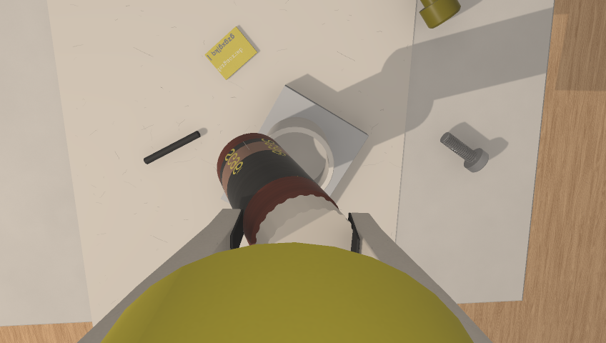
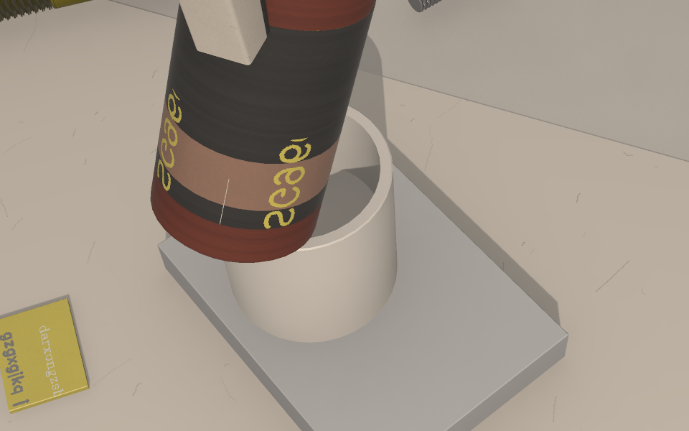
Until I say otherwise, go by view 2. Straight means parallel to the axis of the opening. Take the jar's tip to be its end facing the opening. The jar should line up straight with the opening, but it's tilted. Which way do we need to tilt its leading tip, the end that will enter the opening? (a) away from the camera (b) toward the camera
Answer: a
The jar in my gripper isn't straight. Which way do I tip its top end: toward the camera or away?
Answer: Toward the camera.
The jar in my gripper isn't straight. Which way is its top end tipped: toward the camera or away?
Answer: Away from the camera.
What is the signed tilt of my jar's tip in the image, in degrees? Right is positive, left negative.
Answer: -19°
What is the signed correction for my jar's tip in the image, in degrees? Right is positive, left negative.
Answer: 19°
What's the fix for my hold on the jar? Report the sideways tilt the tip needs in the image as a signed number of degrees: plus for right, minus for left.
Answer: 19°
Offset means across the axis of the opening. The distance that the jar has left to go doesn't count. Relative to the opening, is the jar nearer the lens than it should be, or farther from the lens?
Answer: Nearer
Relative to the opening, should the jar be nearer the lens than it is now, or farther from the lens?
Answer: Farther
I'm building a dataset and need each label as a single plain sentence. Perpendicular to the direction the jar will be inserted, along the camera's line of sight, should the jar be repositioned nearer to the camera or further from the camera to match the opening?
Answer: It should be repositioned further from the camera.
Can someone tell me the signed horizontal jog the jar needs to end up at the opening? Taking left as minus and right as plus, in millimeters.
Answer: +18.2 mm
